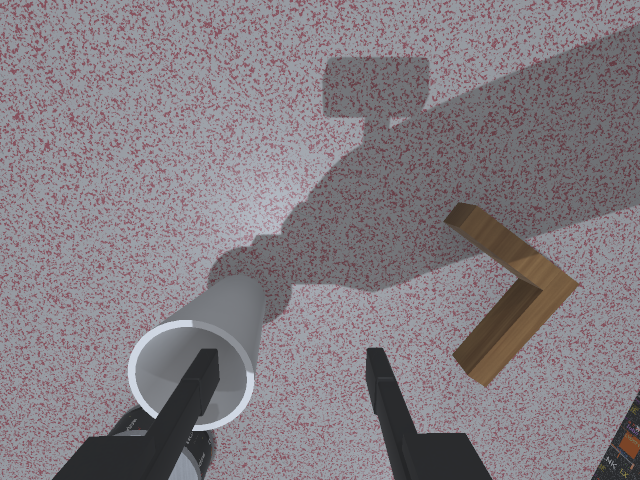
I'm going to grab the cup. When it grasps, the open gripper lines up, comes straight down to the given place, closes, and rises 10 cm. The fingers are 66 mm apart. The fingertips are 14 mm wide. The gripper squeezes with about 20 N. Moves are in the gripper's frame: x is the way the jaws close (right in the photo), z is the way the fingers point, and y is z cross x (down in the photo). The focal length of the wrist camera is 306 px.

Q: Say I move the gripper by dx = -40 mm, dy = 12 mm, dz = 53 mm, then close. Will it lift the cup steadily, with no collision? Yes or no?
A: No

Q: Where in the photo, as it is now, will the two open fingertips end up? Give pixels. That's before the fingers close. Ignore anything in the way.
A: (182, 330) and (288, 330)

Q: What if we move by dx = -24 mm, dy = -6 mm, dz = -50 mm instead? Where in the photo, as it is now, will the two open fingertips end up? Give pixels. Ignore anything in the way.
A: (79, 451) and (312, 449)

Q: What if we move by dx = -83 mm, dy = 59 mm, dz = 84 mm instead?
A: (147, 367) and (235, 367)

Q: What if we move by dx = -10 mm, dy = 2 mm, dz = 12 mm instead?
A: (205, 354) and (340, 353)

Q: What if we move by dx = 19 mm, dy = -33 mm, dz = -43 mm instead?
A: (232, 352) and (458, 351)

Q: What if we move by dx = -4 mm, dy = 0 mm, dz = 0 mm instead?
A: (210, 364) and (357, 363)

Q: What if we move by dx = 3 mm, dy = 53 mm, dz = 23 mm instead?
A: (243, 423) and (360, 422)

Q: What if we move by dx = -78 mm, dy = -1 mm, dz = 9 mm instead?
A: (58, 351) and (198, 350)
